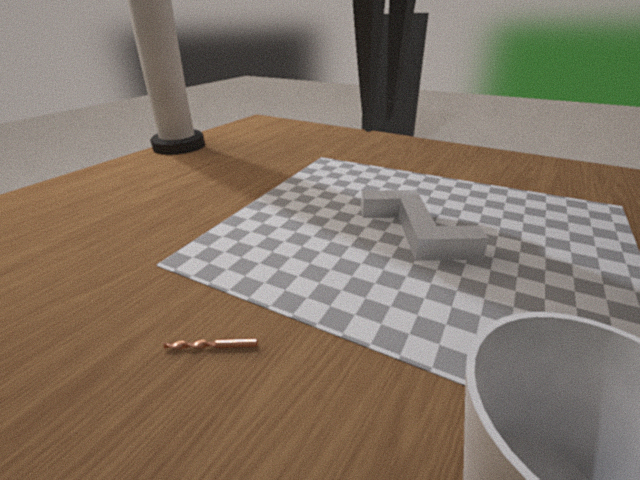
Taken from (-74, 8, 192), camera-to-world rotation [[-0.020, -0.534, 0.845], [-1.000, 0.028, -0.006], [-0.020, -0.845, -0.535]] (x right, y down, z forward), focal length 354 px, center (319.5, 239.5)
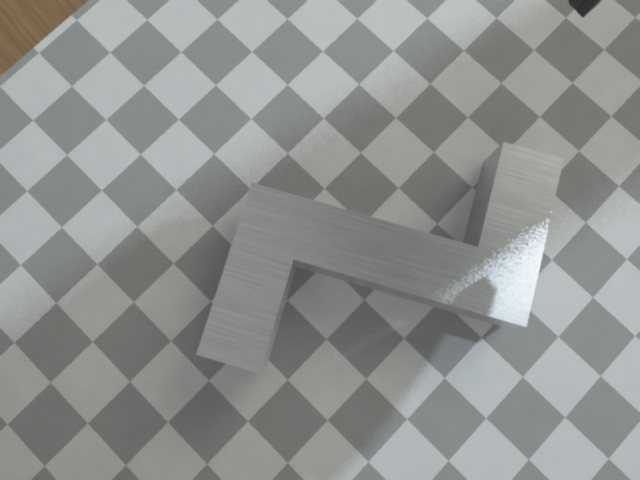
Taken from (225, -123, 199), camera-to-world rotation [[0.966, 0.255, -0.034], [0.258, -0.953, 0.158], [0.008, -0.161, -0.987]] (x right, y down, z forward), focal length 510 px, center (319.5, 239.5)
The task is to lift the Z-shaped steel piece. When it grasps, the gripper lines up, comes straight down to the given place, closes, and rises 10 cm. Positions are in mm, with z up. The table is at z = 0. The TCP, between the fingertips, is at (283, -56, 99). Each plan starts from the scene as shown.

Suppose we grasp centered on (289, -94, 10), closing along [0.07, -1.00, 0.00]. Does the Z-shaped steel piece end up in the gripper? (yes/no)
no

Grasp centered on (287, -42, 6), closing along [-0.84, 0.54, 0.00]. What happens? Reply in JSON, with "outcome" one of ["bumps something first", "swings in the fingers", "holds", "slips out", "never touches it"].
{"outcome": "slips out"}

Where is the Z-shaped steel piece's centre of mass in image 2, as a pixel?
(381, 257)
